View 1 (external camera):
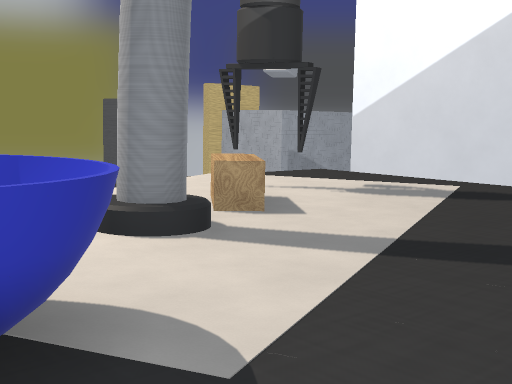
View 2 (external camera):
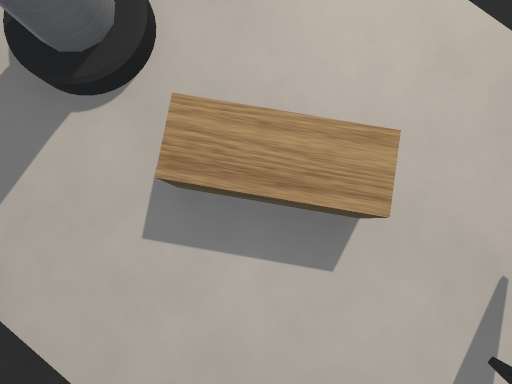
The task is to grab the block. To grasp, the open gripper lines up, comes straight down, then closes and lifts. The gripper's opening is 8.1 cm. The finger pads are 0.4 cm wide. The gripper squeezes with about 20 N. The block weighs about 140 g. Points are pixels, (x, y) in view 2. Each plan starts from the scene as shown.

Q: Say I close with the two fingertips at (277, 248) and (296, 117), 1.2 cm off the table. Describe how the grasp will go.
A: It's held firmly, and lifts cleanly.

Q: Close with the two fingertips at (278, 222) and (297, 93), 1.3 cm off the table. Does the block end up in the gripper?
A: Yes.

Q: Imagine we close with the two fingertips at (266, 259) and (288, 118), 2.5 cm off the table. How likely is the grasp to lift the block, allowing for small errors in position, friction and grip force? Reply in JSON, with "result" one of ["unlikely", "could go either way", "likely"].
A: {"result": "likely"}

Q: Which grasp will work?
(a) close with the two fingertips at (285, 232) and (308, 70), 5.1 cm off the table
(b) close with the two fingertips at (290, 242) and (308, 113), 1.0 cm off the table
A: (b)

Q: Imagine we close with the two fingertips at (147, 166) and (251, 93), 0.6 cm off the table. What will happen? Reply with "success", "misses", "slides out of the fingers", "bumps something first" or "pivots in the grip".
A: slides out of the fingers

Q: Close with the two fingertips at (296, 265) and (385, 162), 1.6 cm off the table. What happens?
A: It slips out as the fingers close.

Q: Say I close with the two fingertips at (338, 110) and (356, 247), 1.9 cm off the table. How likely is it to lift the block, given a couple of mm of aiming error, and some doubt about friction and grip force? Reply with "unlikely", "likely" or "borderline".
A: likely

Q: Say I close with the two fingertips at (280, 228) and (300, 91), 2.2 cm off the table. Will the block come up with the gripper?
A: Yes
